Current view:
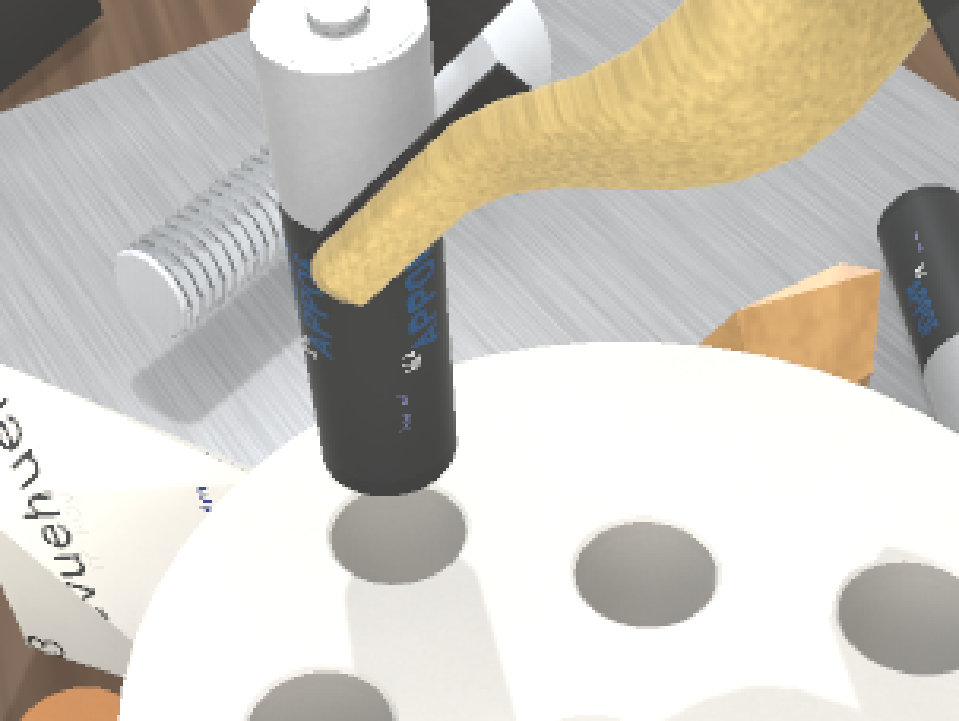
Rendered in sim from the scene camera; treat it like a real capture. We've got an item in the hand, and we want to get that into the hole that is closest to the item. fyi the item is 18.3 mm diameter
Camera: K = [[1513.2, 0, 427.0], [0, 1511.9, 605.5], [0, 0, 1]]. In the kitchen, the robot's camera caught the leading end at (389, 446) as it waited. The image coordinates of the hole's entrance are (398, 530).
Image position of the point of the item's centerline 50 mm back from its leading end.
(352, 140)
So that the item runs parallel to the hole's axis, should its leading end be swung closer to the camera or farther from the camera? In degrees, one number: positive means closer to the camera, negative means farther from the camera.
5
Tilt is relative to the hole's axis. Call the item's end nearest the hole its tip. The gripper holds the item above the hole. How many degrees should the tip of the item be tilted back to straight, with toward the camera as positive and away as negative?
+5°
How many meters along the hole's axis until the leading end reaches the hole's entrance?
0.0168 m
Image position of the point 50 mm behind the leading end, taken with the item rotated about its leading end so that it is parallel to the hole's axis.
(349, 116)
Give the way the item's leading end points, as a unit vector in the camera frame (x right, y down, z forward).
[0.06, 0.58, 0.81]
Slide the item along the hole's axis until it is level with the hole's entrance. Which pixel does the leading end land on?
(399, 531)
